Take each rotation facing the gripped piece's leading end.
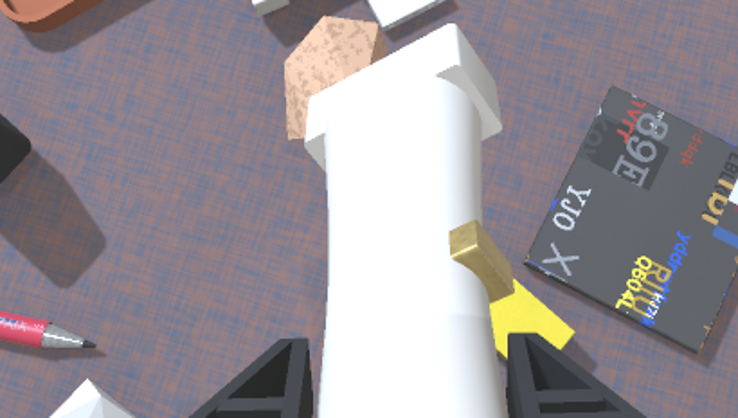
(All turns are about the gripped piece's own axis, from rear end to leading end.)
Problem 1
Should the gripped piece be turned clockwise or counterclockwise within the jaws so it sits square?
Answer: counterclockwise

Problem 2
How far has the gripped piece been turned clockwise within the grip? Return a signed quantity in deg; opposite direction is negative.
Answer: 30

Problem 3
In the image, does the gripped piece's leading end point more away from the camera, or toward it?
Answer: away
